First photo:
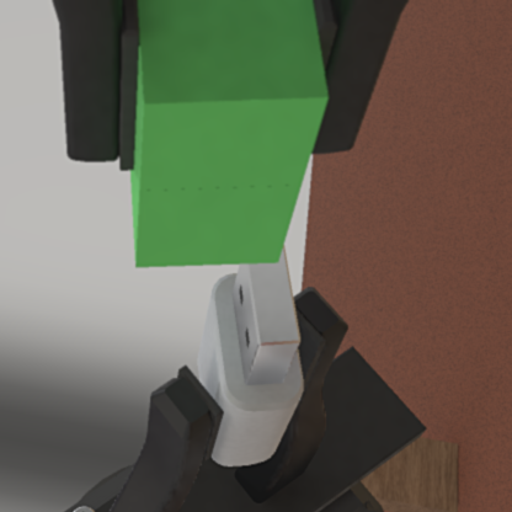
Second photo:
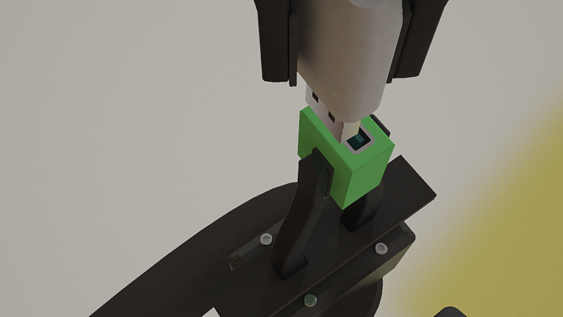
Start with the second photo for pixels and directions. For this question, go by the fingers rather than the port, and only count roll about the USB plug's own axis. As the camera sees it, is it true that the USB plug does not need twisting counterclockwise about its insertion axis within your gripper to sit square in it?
Yes

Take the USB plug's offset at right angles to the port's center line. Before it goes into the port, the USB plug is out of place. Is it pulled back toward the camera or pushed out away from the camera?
Pulled back

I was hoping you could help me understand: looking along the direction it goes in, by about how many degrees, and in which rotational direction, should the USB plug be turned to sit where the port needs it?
2° counterclockwise

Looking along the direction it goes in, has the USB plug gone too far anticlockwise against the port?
No

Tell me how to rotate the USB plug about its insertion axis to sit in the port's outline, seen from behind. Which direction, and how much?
Counterclockwise, 2 degrees

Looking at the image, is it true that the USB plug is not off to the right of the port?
Yes

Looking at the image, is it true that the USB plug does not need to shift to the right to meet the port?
No

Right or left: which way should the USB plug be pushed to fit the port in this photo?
It should be pushed to the right.
